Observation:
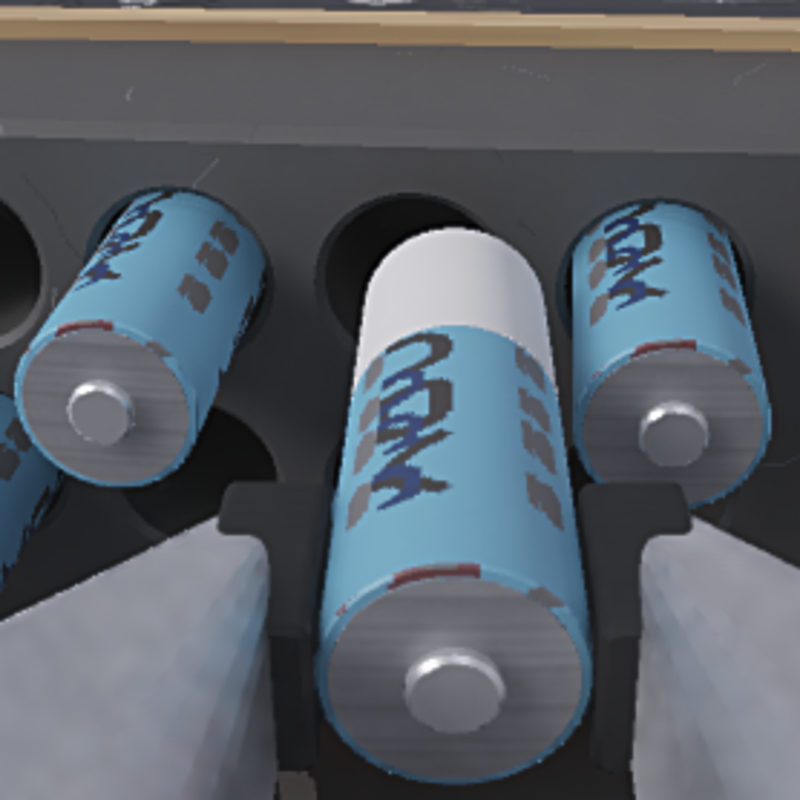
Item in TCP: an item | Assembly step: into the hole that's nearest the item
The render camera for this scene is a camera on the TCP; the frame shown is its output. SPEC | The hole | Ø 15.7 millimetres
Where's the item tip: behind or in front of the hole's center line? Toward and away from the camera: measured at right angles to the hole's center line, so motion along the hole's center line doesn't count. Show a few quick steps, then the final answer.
Tip at (454, 311), hole at (413, 286)
Gap along the axis ≈ 9.0 mm
Pushed straight in, it lands at (461, 266)
Its miss has a component of 29.0 px toward the viewer
Scale that way ≈ 10.63 px/mm
Offset = 29.0 / 10.63 = 2.7 mm
Answer: in front

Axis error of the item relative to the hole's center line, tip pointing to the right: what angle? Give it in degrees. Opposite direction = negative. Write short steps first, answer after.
Tip at (454, 311)
50 mm back along its center line: (454, 683)
If it were straight, that would be at (388, 719)
The difference has a component of 56.9 px to the right
At about 19.64 px/mm, that's 56.9 / 19.64 = 2.9 mm
Its tail end leans asin(2.9 / 50) = 3° that way, so its tip points to the left
Answer: -3

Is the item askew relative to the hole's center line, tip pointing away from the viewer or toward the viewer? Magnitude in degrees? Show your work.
If it were straight, the item would be seen about 26° from end-on
It's seen about 22° from end-on
Its tail end leans 26 - 22 = 4° toward the viewer, so its tip points away from the viewer
Answer: 4° away
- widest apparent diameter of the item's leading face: 178 px
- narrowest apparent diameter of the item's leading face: 164 px
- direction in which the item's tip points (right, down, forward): [0.00, -0.23, 0.97]
